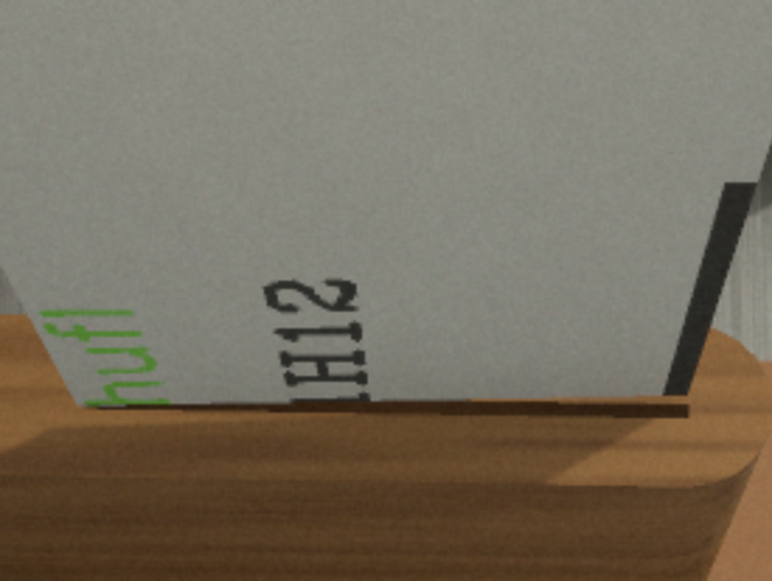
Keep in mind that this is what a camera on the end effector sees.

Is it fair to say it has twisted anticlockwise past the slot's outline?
Yes

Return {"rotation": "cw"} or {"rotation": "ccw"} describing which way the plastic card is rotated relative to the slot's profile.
{"rotation": "ccw"}

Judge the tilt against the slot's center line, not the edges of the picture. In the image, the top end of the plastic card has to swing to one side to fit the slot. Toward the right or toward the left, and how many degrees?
Toward the left, 2°

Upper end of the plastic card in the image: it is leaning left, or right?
right

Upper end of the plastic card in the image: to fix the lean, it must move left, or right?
left
